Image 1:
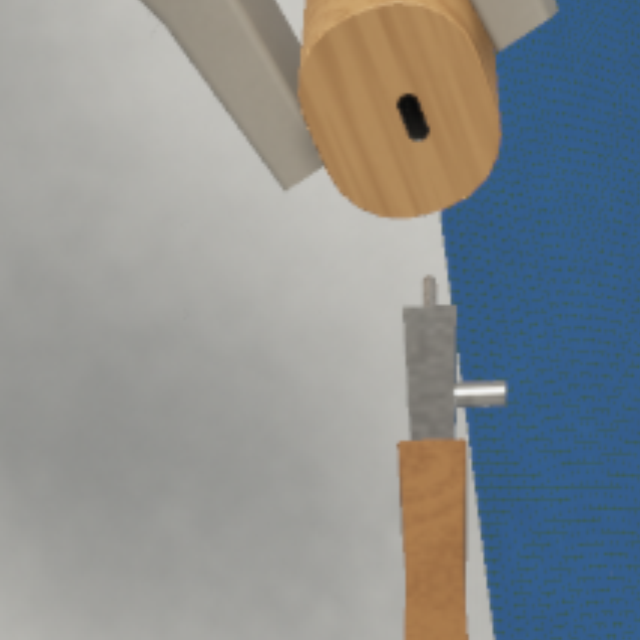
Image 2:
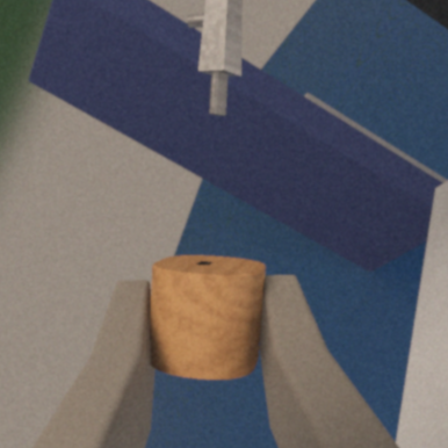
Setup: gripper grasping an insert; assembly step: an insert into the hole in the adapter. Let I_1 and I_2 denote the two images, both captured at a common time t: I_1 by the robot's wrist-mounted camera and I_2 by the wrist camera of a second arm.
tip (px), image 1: (429, 294)
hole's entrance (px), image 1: (413, 117)
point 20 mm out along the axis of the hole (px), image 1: (414, 235)
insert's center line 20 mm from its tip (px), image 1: (432, 441)
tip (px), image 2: (217, 114)
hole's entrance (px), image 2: (204, 263)
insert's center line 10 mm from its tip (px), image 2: (221, 47)
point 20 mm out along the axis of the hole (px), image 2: (211, 135)
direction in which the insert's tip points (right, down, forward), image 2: [-0.05, 0.97, 0.23]
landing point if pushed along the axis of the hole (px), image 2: (209, 260)
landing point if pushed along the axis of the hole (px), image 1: (426, 153)
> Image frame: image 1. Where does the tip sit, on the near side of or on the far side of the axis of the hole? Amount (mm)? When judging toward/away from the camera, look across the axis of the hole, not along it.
3.6 mm to the far side
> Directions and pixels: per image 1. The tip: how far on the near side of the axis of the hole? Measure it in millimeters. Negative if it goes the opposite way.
-3.6
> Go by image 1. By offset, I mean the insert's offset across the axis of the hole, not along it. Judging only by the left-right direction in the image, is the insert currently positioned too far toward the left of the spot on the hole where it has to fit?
No
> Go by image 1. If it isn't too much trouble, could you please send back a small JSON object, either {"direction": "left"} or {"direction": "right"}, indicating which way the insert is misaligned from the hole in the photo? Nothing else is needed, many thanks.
{"direction": "right"}
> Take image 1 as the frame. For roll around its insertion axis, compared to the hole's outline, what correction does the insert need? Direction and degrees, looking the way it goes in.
Counterclockwise 18°
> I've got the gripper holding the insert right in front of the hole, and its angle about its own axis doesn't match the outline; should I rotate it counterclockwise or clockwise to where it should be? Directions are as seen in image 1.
Rotate it 18° counterclockwise.
